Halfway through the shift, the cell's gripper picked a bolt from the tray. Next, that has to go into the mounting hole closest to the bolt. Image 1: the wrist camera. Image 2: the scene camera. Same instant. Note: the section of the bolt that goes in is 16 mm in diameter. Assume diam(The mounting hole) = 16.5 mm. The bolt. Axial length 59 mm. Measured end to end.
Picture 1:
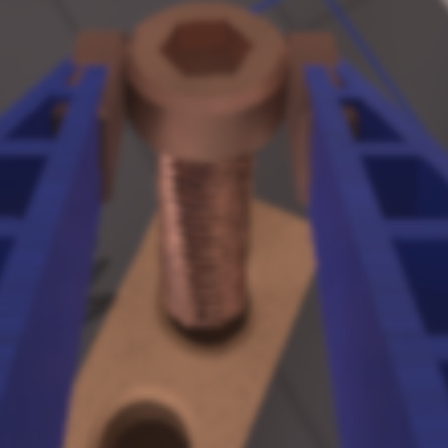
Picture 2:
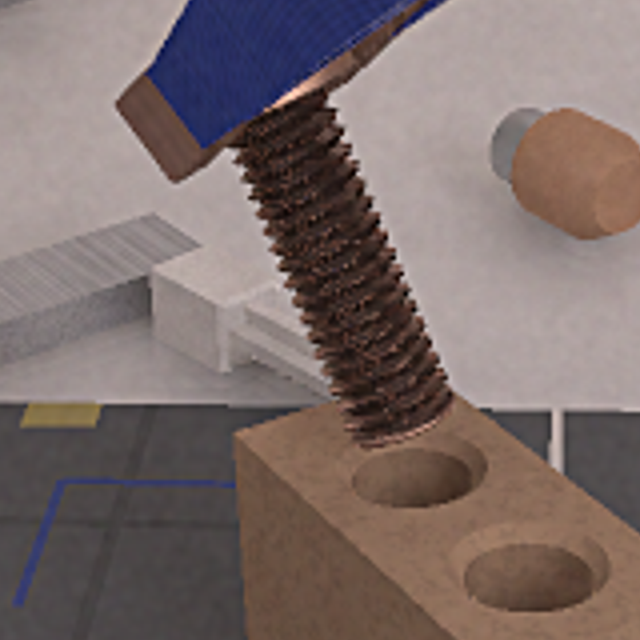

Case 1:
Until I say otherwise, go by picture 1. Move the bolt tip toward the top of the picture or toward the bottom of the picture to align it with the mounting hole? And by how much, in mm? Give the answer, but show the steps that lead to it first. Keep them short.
Lower end at (204, 291), mounting hole at (209, 300)
Gap along the axis ≈ 7.1 mm
Pushed straight in, it lands at (203, 300)
Its miss has a component of 0.3 px toward the top of the picture
Scale that way ≈ 5.41 px/mm
Offset = 0.3 / 5.41 = 0.1 mm
Final answer: down, 0.1 mm
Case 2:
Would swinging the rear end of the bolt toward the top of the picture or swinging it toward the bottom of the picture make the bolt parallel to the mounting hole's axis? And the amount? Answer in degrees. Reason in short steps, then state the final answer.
Lower end at (204, 291)
50 mm back along its center line: (205, 93)
If it were straight, that would be at (209, 216)
The difference has a component of 132.4 px toward the top of the picture
At about 6.48 px/mm, that's 132.4 / 6.48 = 20.4 mm
Its rear end leans asin(20.4 / 50) = 24° that way, so its lower end points toward the bottom of the picture
Final answer: down, 24°
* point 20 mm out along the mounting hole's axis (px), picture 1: (211, 276)
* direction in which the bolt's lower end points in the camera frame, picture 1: [-0.03, 0.78, 0.63]
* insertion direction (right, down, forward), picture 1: [-0.05, 0.45, 0.89]
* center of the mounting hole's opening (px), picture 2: (411, 467)
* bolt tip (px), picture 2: (404, 424)
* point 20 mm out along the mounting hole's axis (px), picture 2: (406, 335)
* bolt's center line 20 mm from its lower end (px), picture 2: (348, 288)
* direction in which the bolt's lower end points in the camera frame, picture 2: [0.38, 0.92, 0.05]
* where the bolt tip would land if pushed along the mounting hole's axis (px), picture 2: (406, 470)
